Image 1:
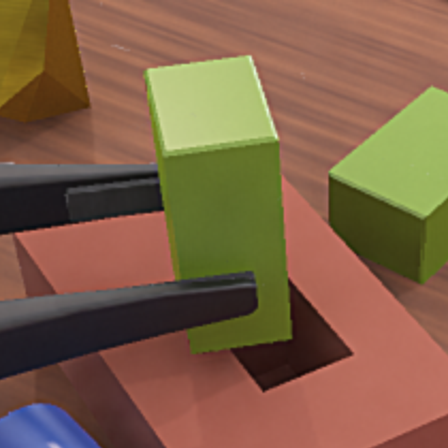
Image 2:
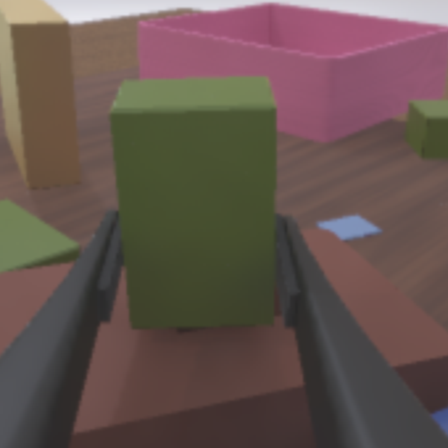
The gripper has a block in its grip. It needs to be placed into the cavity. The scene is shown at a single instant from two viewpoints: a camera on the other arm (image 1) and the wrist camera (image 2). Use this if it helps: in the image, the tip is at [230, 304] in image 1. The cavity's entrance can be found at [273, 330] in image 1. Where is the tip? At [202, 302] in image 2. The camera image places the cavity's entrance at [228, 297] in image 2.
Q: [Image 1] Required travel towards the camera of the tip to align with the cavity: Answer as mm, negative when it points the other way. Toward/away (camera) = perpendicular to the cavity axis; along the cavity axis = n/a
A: 4.7
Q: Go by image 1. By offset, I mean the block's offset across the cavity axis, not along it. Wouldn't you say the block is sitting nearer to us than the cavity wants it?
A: No
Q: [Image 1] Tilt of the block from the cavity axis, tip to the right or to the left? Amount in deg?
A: 1° right
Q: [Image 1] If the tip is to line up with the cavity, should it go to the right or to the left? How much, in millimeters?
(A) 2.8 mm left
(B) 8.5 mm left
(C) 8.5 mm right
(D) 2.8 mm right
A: C
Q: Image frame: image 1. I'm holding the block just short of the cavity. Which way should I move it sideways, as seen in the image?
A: Right.
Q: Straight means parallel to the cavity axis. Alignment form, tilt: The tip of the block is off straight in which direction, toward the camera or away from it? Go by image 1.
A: The tip is off straight by 2° toward the camera.
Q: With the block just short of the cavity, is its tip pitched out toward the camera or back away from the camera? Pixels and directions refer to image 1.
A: Out toward the camera
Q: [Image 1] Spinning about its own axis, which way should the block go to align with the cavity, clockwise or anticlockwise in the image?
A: It should go anticlockwise.
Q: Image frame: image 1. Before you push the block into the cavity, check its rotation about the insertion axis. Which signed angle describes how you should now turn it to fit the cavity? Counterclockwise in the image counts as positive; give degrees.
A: +19°
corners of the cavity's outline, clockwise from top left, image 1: [195, 306], [283, 272], [354, 354], [263, 392]
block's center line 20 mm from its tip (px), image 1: [221, 221]
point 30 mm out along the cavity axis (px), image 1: [267, 207]
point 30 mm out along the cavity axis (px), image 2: [232, 170]
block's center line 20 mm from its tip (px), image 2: [199, 216]
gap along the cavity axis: 3.3 mm
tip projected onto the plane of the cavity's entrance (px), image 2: [202, 315]
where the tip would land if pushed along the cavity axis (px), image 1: [231, 316]
